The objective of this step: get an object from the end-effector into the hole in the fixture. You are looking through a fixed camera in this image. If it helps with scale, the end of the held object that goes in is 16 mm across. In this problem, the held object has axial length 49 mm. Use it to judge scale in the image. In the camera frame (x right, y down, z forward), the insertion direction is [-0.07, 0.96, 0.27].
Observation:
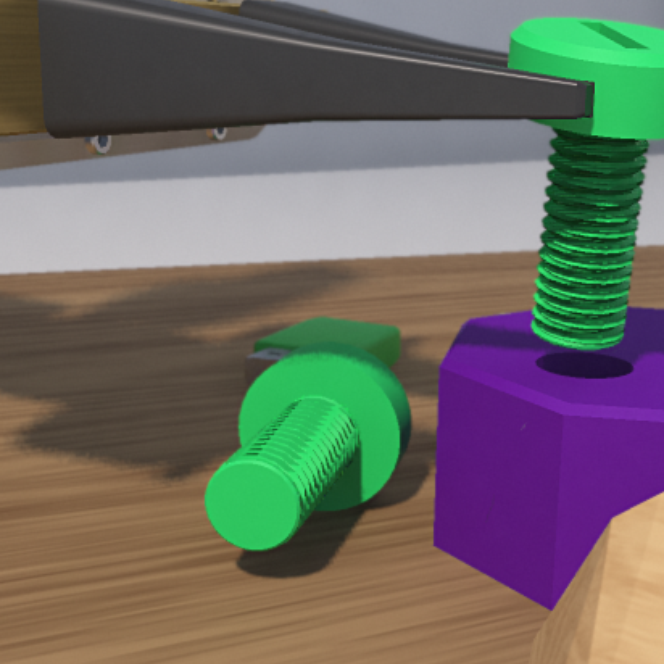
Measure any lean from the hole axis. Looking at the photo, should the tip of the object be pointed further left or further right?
It should be pointed further right.
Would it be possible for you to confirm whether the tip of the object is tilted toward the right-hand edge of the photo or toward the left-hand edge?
It is tilted toward the left-hand edge.
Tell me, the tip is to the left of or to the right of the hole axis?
left
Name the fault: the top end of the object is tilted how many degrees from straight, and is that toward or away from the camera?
9 degrees toward the camera
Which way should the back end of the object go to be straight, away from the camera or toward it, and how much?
Away from the camera, 9 degrees.
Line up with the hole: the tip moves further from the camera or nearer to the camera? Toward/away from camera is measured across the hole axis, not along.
further
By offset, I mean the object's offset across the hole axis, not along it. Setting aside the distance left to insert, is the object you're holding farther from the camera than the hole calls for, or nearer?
Nearer
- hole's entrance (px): (584,364)
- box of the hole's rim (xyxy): [535, 352, 634, 378]
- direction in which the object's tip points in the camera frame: [-0.11, 0.90, 0.42]
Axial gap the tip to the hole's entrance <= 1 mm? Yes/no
no
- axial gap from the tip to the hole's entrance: 7.3 mm
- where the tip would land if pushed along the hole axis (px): (574,374)
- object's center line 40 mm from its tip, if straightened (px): (593,86)
